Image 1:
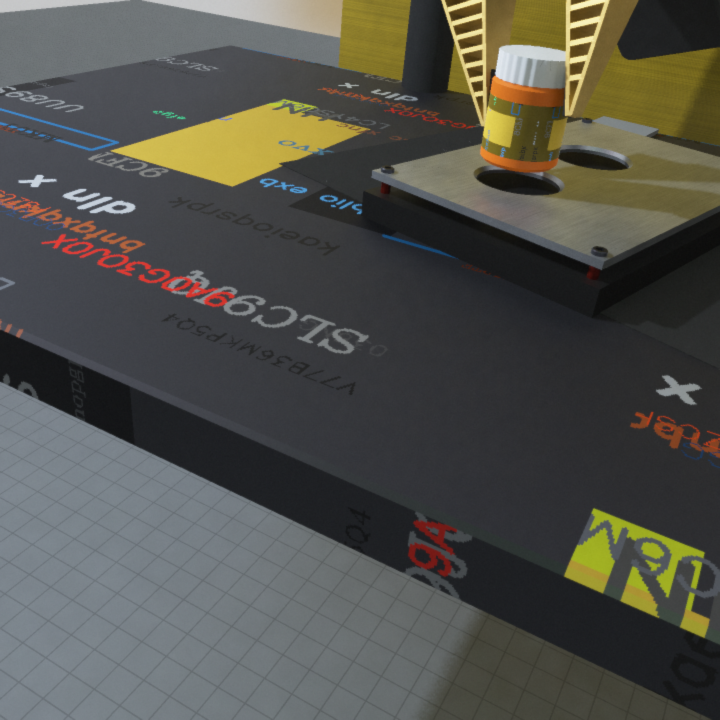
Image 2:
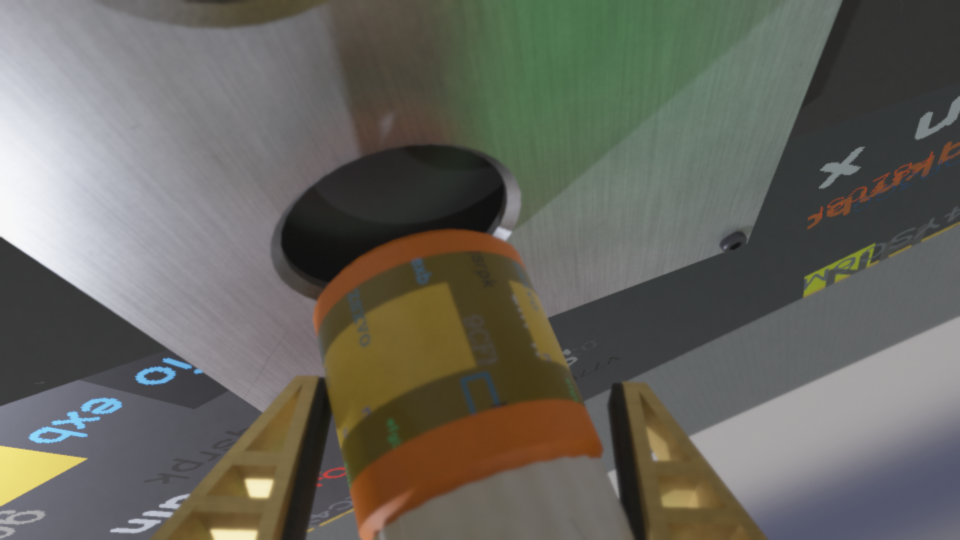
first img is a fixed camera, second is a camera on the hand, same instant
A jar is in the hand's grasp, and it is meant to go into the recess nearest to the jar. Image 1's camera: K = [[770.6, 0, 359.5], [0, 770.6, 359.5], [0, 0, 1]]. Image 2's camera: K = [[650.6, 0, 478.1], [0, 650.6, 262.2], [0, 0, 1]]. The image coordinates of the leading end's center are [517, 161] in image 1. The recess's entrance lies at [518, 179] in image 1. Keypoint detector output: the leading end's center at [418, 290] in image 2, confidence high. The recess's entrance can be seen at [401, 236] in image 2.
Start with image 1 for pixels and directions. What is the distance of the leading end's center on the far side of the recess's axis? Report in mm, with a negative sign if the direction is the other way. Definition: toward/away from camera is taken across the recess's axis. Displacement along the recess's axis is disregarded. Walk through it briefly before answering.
Image 1: leading end at [517, 161], recess at [518, 179]
Image 2: leading end at [418, 290], recess at [401, 236]
Let g be the gap along the axis, d the offset away from image 1's camera, and s the offset to the right in image 1
s ≈ -2.3 mm
In image 1 it looks 8.7 mm out along the axis: 0.96 g + 0.29 d = 8.7
In image 2 it looks 10.3 mm out along the axis: 0.82 g - 0.47 d - 0.34 s = 10.3
Solving: g = 9.9 mm, d = -2.9 mm
Final answer: -2.9

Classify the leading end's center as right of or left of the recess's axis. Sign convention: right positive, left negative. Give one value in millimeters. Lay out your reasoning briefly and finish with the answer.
Leading end at [517, 161], recess at [518, 179]
Gap along the axis ≈ 10.0 mm
Pushed straight in, it lands at [514, 180]
Its miss has a component of 4.4 px left
Scale that way ≈ 1.96 px/mm
Offset = 4.4 / 1.96 = 2.2 mm
Final answer: -2.2
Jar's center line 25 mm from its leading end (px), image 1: [527, 111]
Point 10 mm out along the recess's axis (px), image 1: [522, 160]
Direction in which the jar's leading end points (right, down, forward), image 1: [-0.08, 0.85, 0.52]
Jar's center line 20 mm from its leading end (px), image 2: [450, 388]
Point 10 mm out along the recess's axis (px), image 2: [416, 279]
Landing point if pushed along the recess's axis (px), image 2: [405, 247]
